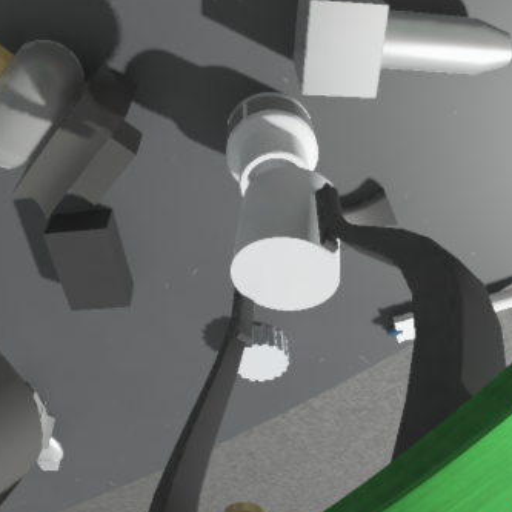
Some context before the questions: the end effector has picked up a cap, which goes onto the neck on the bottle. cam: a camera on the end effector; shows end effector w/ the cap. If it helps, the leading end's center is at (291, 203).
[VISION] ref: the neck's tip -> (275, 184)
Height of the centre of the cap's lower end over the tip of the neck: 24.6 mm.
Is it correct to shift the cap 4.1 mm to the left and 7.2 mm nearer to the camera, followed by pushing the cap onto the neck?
Not yet. That move goes the wrong way. Tilt the cap's tail end 9 deg to the right and 7 deg nearer to the camera, pivoting on its leading end. Shift the cap 4.1 mm to the left and 7.2 mm further from the camera. Then push it straight on.

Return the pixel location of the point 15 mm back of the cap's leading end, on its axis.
(288, 238)

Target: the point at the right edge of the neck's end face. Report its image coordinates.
(310, 179)

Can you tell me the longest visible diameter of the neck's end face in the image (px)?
70

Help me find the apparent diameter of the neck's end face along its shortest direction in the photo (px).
59

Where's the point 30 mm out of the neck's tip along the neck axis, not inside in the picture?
(282, 234)

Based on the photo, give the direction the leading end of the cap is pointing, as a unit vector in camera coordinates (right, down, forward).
[0.07, -0.61, 0.79]

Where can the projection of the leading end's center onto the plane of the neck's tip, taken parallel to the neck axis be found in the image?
(285, 164)
